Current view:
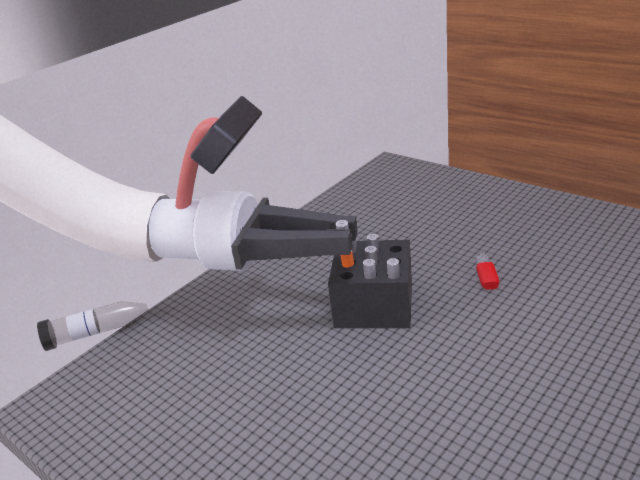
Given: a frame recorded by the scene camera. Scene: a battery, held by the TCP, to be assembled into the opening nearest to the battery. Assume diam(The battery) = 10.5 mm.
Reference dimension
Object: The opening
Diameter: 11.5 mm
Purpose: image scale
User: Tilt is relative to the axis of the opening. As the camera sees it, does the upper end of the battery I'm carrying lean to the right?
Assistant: No

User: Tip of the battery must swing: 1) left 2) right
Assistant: 1

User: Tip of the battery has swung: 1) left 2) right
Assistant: 2

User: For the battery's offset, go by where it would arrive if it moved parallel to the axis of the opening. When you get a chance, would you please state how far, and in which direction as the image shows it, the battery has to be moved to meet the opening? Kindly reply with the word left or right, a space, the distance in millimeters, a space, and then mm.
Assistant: left 2.1 mm

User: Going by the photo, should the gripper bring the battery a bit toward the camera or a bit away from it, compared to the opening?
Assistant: A bit toward the camera, 2.6 mm.
